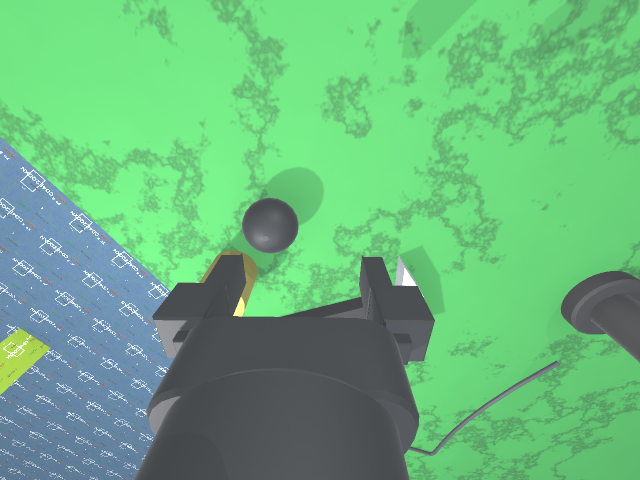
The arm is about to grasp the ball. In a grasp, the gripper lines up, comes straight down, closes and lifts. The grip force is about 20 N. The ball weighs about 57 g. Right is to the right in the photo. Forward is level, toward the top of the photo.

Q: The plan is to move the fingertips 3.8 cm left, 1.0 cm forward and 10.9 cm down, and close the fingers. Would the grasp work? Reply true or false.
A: false

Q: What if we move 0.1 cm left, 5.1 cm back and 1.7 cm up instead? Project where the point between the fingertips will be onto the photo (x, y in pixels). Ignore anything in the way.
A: (302, 352)

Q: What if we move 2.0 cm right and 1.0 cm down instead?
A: (335, 260)

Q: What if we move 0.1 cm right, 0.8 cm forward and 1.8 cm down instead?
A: (304, 242)

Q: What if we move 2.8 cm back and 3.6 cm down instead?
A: (306, 273)

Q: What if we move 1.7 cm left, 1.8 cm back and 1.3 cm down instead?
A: (279, 281)

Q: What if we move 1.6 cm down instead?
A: (304, 255)

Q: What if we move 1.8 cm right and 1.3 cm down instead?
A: (332, 258)

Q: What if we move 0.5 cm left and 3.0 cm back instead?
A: (295, 309)
